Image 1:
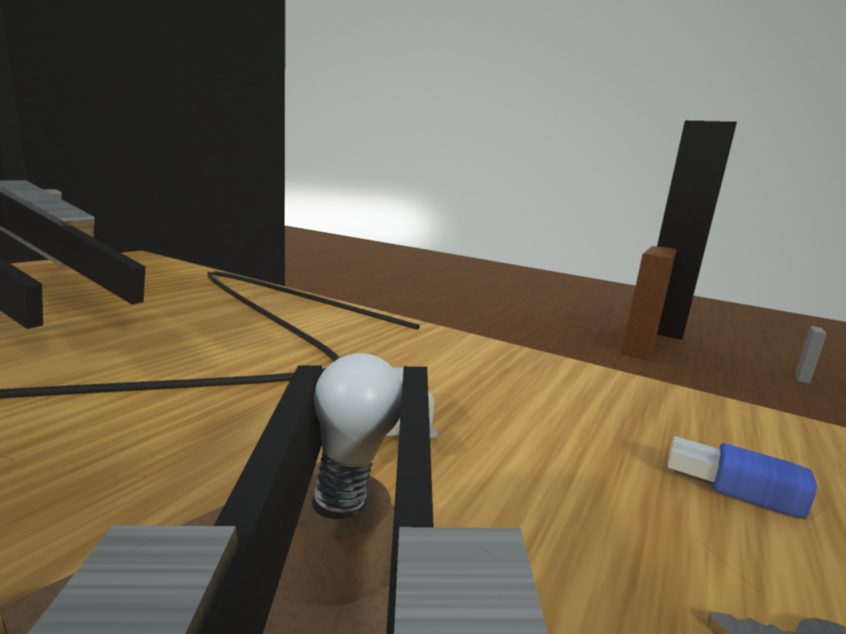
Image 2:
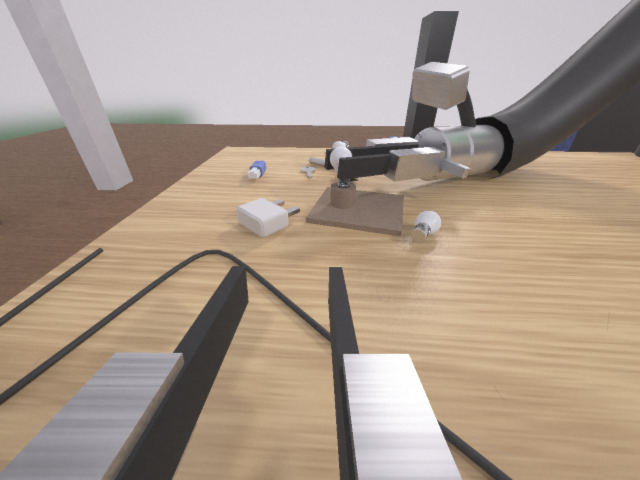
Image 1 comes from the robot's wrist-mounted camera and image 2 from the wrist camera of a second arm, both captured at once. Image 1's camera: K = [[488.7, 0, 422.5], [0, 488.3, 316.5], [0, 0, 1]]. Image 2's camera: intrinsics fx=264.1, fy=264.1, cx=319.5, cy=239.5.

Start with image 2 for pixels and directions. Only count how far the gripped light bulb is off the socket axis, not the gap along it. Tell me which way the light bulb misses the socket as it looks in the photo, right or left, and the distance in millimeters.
Right, 0.7 millimeters
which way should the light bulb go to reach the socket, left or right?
left
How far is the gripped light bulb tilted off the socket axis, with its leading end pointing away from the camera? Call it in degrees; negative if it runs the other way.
-3
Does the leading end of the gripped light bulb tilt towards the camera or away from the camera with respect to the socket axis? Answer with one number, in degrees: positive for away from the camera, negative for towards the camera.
-3
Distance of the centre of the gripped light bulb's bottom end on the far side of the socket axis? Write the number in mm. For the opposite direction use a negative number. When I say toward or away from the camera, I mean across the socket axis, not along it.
0.5
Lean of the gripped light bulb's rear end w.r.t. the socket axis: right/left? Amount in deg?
Left, 10°
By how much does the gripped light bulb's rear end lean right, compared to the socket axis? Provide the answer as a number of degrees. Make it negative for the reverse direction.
-10
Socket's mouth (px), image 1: (339, 500)
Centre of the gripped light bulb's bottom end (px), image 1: (339, 498)
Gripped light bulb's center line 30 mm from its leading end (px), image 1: (364, 375)
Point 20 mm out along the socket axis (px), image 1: (342, 423)
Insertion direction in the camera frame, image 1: [-0.08, 0.95, 0.29]
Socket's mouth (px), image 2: (343, 186)
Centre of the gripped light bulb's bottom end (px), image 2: (344, 184)
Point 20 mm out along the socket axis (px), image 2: (344, 165)
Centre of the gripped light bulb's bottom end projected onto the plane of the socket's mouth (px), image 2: (344, 185)
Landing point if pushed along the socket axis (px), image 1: (339, 503)
